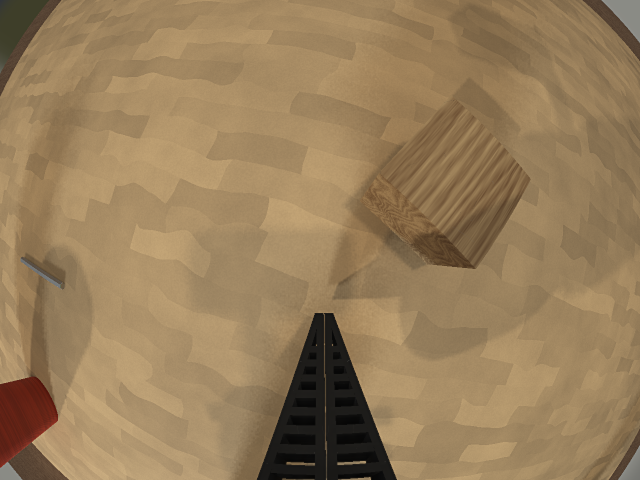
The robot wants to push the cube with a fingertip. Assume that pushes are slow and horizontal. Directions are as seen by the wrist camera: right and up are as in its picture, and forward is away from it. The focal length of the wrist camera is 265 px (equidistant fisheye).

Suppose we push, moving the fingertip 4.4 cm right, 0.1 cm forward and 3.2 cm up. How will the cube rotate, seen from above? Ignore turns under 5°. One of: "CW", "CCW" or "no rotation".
CCW

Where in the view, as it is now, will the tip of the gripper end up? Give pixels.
(428, 237)

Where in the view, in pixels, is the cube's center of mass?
(441, 189)
